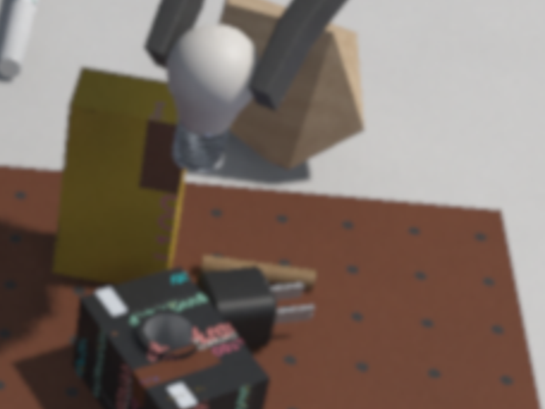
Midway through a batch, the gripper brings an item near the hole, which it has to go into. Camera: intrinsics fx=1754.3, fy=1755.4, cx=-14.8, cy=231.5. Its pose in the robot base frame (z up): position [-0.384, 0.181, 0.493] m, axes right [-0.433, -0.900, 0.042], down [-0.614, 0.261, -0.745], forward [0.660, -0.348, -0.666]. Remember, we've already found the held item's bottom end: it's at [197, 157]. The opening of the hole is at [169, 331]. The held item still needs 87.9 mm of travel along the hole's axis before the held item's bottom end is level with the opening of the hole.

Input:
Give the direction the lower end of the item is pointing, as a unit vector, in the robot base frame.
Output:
[0.02, 0.01, -1.00]

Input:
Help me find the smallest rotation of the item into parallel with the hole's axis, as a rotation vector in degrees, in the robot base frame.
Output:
[-1, 1, 0]

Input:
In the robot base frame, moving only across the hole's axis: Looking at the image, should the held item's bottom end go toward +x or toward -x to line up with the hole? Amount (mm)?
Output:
6 mm +x

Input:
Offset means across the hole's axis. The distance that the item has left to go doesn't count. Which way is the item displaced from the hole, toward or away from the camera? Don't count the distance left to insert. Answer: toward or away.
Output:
toward

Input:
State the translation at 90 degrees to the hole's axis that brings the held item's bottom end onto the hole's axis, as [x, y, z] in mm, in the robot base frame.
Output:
[5.9, -4.0, 0.0]

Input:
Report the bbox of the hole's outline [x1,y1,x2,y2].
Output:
[145, 313, 193, 348]

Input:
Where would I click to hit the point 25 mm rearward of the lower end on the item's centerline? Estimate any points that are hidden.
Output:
[208, 98]

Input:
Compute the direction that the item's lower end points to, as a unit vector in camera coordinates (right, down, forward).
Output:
[-0.06, 0.74, 0.67]

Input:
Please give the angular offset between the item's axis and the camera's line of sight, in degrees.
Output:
51
